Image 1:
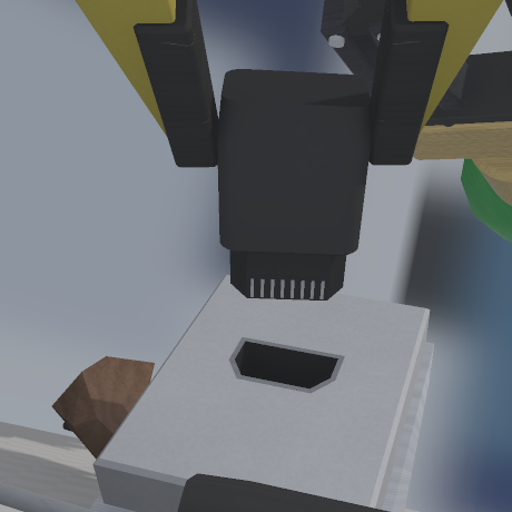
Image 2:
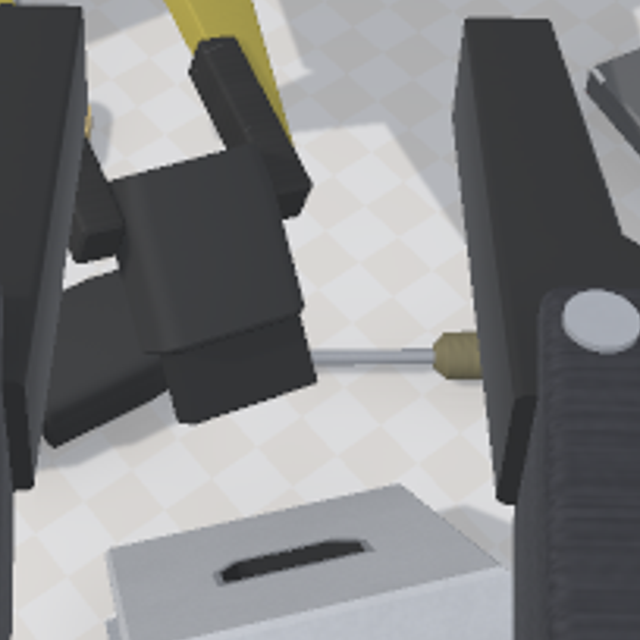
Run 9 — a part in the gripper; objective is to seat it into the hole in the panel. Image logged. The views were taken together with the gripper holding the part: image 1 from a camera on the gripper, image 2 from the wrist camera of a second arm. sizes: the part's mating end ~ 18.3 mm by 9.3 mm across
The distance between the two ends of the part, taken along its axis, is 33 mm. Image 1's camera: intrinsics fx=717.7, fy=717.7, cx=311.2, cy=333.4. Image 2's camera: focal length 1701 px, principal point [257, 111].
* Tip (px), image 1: [286, 283]
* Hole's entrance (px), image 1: [283, 365]
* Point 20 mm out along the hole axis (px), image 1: [280, 274]
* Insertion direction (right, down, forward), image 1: [0.00, 0.78, 0.62]
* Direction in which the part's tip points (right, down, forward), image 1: [-0.06, 0.76, 0.64]
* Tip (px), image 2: [242, 403]
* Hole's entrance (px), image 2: [290, 559]
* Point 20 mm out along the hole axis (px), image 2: [261, 406]
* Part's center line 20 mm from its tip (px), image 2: [203, 254]
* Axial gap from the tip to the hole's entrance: 20 mm
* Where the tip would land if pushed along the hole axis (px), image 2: [272, 557]
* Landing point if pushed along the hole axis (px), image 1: [289, 376]
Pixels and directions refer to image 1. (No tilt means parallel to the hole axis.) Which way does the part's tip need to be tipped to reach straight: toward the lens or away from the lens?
Toward the lens, by 2.0°.
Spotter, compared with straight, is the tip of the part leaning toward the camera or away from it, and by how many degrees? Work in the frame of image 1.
Away from the camera, 2.0°
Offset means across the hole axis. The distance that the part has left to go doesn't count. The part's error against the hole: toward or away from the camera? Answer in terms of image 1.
Toward
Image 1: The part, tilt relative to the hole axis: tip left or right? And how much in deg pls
3.4° left
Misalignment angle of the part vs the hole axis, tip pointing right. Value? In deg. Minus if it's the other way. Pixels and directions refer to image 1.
-3.4
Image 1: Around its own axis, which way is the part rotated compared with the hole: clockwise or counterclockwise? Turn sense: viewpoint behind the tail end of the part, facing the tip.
Counterclockwise
